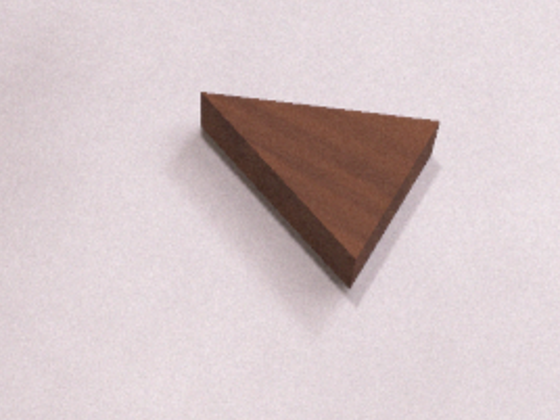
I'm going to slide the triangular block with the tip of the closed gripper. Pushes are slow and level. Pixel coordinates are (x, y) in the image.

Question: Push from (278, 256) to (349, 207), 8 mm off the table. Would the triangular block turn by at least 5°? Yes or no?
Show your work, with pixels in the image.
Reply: In the image, it goes mostly right.
The center of mass is at (329, 172). Projected to the push's height, it's at (328, 178).
The push's line passes below the center of mass.
Pushing right, below the center of mass, turns it counterclockwise.
Answer: Yes
